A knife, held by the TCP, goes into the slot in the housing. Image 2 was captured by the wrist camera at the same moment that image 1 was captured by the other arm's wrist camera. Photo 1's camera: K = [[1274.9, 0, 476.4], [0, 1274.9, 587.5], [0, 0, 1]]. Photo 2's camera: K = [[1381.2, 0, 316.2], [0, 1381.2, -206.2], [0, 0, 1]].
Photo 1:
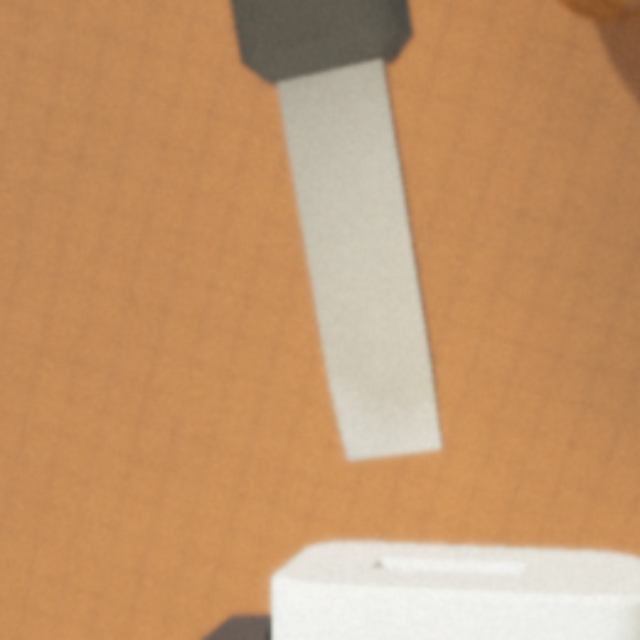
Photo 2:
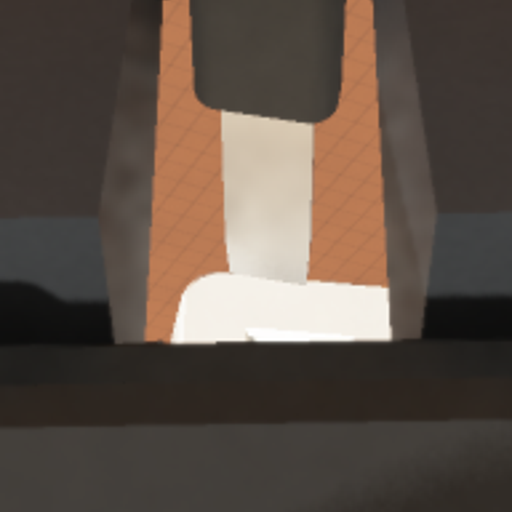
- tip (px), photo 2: [268, 277]
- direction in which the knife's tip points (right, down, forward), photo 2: [-0.02, 0.78, 0.63]
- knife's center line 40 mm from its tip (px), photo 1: [322, 23]
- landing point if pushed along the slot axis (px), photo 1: [393, 555]
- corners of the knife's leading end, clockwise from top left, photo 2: [231, 269], [306, 281], [305, 285], [230, 273]
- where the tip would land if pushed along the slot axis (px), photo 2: [254, 320]
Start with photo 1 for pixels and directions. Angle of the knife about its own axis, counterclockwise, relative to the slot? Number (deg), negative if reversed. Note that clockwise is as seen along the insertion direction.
-11.1
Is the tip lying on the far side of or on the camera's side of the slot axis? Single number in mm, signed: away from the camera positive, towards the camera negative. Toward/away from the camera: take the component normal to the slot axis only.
+4.4
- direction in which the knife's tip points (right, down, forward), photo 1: [0.15, 0.97, 0.20]
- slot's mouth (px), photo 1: [449, 565]
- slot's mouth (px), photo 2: [299, 350]
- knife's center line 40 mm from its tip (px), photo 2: [268, 71]
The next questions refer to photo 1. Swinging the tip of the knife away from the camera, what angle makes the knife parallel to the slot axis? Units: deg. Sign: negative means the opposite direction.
+1.4
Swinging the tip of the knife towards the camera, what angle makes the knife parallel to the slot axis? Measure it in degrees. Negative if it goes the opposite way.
-1.4
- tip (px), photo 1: [394, 454]
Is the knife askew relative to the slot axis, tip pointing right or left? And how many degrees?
right, 10.1 deg
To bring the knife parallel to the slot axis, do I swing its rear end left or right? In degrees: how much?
right, 10.1 deg
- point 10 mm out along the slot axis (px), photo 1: [451, 462]
